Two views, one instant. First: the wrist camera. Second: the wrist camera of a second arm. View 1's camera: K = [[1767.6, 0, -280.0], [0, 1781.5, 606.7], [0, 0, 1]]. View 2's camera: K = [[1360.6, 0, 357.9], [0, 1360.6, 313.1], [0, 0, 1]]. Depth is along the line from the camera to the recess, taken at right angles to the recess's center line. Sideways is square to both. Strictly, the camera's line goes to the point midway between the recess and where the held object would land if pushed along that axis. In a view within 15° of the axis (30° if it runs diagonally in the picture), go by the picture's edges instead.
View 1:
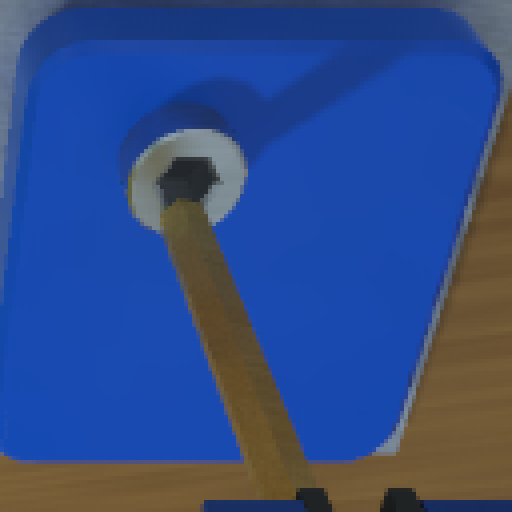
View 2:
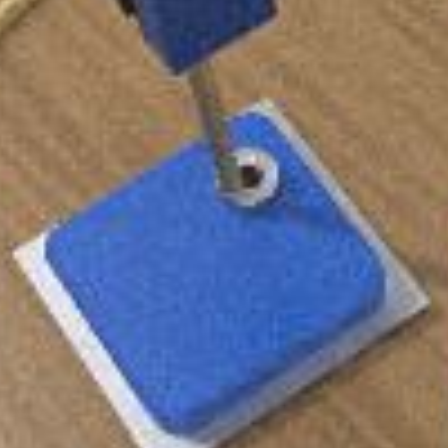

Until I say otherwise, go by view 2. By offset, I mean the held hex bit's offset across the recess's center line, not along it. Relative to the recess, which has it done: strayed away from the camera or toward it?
toward

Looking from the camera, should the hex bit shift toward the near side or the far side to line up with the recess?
Far side

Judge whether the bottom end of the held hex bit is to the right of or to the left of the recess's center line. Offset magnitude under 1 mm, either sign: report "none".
Left

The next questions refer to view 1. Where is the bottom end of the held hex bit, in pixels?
(181, 217)

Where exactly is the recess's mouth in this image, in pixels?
(187, 185)

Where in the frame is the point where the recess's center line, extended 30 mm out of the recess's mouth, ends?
(255, 353)

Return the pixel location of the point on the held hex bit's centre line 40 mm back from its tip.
(273, 456)

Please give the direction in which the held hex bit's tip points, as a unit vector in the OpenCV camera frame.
[0.00, -0.66, 0.75]

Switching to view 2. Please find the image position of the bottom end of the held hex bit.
(231, 183)

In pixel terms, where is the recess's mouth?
(246, 174)

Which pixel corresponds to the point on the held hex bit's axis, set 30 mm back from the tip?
(207, 98)

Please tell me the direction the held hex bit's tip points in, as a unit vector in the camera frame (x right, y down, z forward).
[0.05, 0.38, 0.92]

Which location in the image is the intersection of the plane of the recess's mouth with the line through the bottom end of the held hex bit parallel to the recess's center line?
(231, 184)

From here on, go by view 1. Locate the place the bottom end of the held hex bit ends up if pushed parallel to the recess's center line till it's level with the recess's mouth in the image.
(181, 216)
